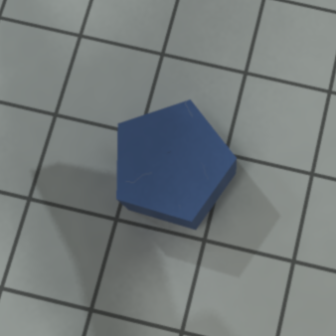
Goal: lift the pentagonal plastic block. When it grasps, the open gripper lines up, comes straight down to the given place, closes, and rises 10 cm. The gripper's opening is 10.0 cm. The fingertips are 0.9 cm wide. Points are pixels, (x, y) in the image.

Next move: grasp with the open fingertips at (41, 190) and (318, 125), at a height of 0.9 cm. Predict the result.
It's held firmly, and lifts cleanly.
